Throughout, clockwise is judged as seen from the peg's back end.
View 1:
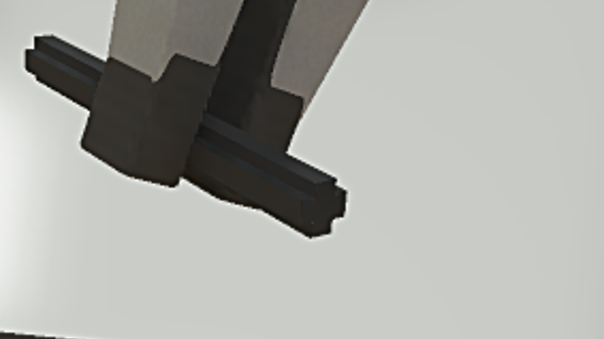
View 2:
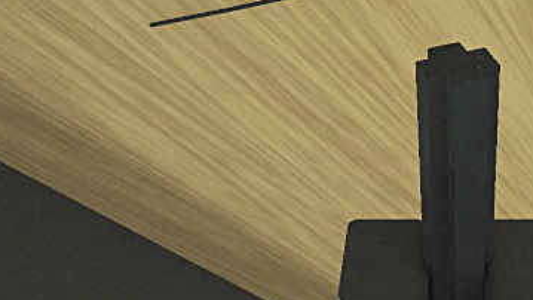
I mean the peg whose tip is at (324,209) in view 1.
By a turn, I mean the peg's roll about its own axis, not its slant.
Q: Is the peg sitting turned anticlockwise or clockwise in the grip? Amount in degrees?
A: 22° clockwise

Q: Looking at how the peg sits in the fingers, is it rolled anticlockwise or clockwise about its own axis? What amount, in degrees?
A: 22° clockwise
